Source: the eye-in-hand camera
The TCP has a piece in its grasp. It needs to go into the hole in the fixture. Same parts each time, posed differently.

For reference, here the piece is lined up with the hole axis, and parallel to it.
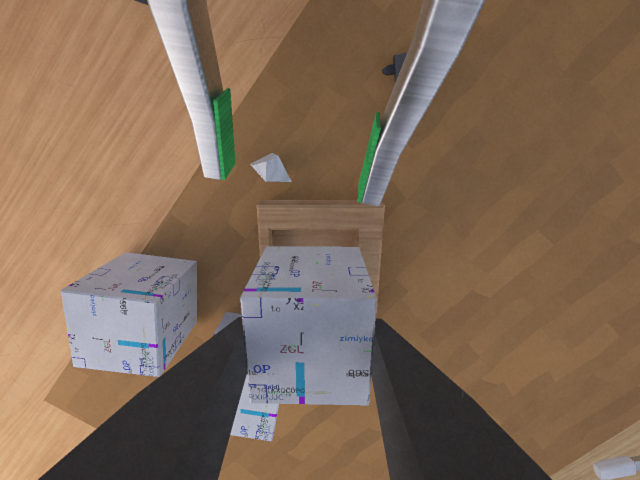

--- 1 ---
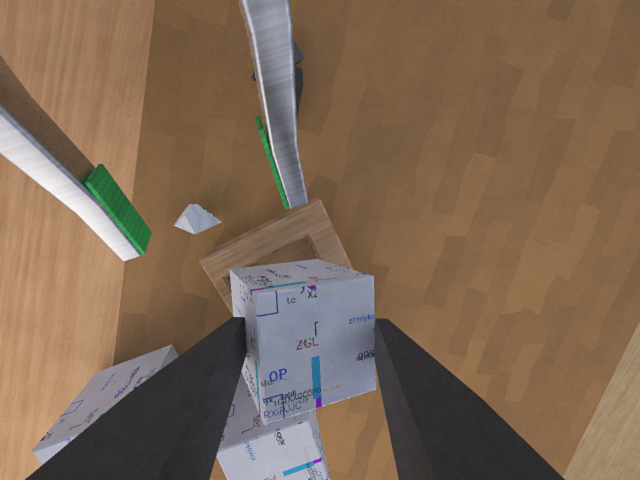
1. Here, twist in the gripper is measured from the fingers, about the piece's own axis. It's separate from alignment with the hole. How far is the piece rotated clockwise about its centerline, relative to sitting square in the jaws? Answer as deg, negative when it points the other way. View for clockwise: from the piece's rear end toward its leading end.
-3
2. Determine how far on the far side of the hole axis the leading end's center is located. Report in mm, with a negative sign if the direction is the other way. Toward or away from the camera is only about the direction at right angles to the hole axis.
+1.6
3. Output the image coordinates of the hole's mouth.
[287, 294]
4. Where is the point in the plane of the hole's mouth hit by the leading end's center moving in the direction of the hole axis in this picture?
[277, 298]
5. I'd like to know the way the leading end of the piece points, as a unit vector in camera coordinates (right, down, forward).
[-0.40, -0.09, 0.91]

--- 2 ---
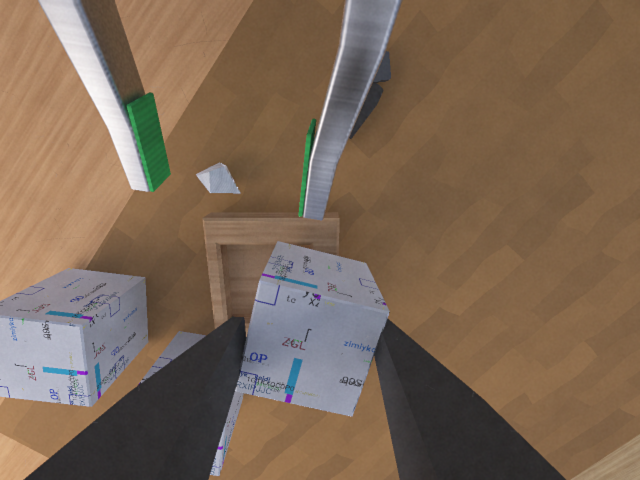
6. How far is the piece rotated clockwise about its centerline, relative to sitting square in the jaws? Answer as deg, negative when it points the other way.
+14
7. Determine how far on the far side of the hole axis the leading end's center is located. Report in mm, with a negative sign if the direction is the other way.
-6.9
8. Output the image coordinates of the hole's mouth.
[266, 287]
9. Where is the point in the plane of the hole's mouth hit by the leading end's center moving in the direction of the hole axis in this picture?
[311, 285]
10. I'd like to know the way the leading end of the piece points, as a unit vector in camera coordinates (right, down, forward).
[0.01, -0.27, 0.96]

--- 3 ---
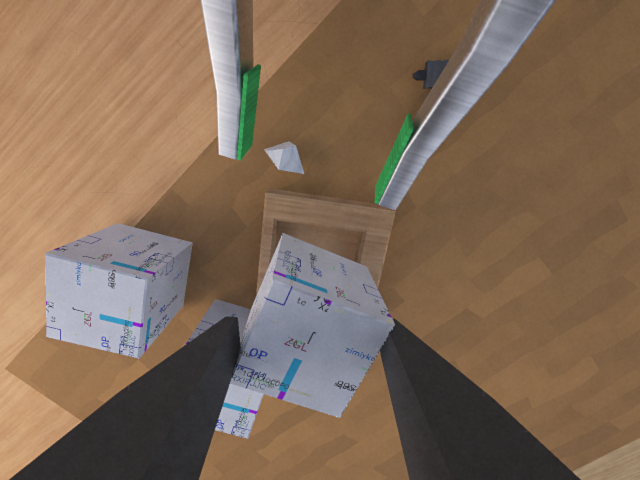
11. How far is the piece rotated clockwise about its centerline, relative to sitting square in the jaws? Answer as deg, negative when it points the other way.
+24
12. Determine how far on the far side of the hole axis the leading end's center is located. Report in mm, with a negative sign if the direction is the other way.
+4.4
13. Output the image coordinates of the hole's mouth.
[314, 267]
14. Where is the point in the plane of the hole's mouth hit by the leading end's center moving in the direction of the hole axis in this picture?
[309, 273]
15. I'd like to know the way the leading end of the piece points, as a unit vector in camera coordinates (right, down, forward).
[-0.03, -0.33, 0.94]

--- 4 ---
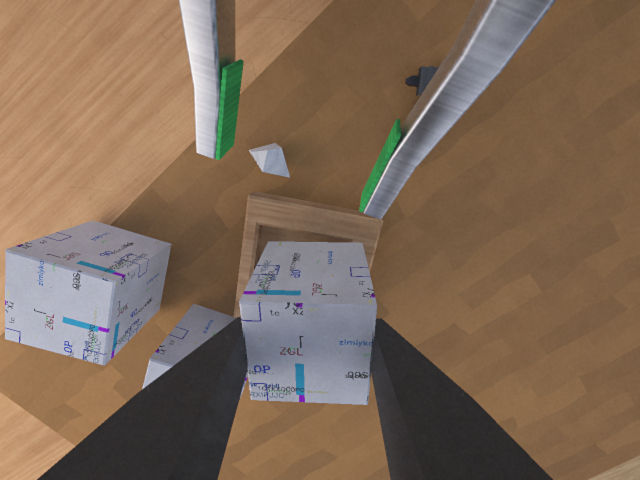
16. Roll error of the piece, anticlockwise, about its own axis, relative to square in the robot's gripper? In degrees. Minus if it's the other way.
0
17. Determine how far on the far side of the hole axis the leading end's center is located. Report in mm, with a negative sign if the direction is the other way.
-1.7
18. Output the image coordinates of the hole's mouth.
[296, 275]
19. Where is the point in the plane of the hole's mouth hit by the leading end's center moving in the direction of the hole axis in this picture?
[315, 274]
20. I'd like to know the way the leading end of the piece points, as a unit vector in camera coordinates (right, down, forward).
[0.05, -0.40, 0.91]

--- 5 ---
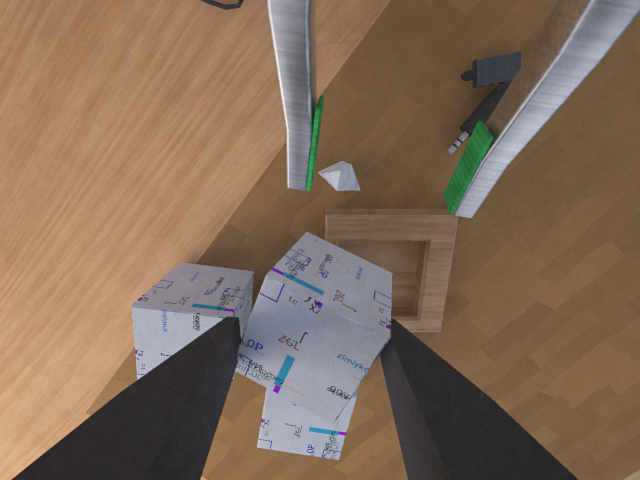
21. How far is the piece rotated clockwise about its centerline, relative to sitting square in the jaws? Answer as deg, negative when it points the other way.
+23
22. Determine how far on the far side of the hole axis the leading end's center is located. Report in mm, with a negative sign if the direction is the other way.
-12.0
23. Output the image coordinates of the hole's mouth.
[380, 281]
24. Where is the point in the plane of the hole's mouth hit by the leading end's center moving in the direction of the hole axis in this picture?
[329, 274]
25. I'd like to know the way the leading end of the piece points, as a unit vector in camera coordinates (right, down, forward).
[0.24, -0.32, 0.91]

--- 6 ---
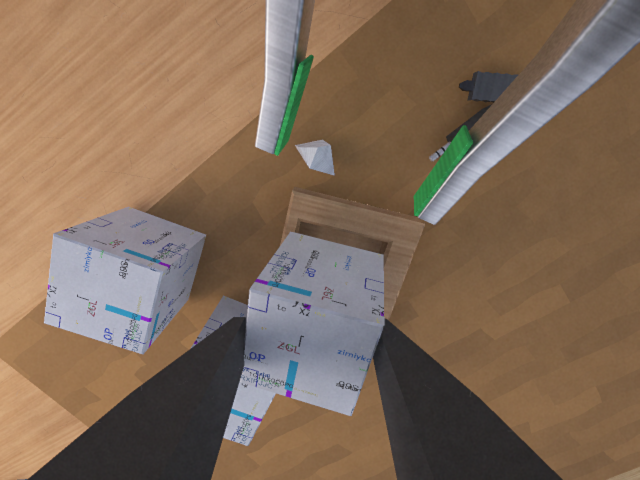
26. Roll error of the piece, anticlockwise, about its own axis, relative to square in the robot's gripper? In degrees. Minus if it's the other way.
-11
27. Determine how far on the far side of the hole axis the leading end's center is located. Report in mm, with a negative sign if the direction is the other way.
-0.8
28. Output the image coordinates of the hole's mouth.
[333, 273]
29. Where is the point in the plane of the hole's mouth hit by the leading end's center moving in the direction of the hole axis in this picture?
[326, 272]
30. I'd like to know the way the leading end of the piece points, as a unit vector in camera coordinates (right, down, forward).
[0.20, -0.41, 0.89]

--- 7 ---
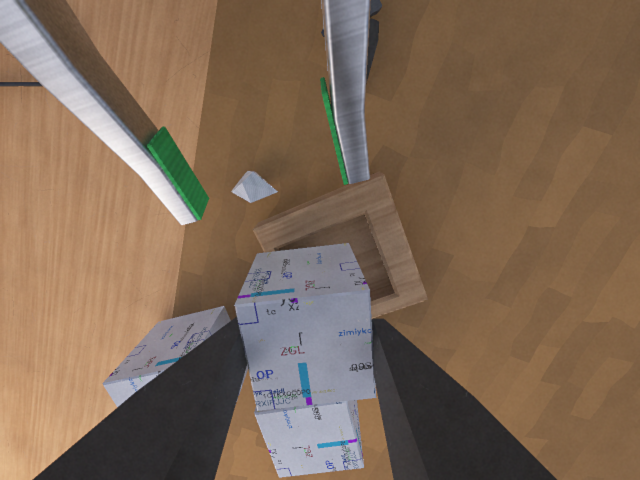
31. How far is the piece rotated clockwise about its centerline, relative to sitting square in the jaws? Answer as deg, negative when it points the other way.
-6
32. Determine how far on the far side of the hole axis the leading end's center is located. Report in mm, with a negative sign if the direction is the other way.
+8.1
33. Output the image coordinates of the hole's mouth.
[337, 272]
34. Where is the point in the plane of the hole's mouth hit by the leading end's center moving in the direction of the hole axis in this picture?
[308, 283]
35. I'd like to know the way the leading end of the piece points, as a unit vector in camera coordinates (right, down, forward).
[-0.03, -0.31, 0.95]
